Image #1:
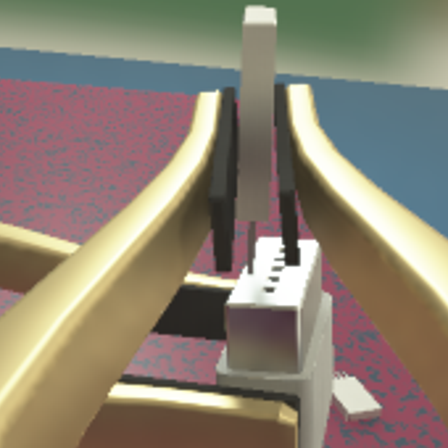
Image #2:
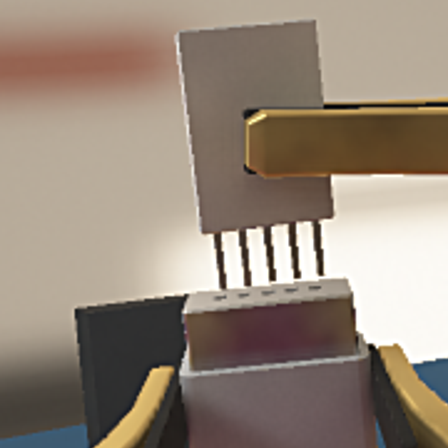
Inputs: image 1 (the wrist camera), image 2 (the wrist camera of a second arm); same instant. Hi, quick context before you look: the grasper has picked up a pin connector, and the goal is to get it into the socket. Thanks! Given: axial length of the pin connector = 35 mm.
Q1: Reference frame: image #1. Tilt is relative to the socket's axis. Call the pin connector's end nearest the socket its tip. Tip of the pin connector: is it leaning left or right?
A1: Left.

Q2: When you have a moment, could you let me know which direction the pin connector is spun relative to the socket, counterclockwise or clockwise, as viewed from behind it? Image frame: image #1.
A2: Counterclockwise

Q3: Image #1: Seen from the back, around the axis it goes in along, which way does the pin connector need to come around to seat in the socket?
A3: Clockwise

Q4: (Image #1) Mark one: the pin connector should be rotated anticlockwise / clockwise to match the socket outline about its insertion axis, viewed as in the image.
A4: clockwise

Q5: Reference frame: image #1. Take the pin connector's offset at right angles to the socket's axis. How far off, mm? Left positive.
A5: 4 mm

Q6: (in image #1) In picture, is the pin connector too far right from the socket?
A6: No
